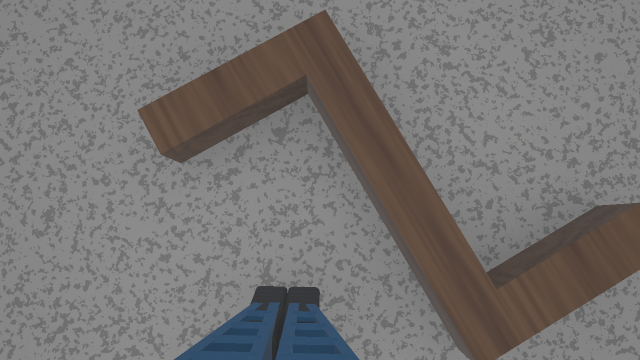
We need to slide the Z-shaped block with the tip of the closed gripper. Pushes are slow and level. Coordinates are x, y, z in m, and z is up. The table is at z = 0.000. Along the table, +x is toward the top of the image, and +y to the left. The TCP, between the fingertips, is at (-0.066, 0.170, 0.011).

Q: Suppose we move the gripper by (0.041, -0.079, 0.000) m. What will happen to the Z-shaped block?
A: It slides, and turns counterclockwise by about 40° (seen from above).

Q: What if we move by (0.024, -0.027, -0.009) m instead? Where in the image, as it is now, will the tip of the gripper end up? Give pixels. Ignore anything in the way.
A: (375, 227)
